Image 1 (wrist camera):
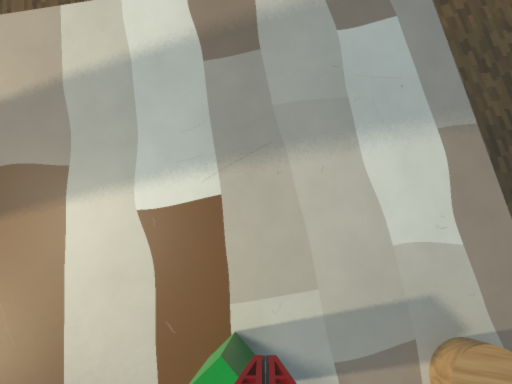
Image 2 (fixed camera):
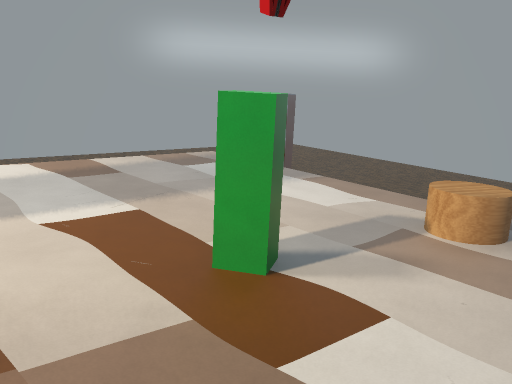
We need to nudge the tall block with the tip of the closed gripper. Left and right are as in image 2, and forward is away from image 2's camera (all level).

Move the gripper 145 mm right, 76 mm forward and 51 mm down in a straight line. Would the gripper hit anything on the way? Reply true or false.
false
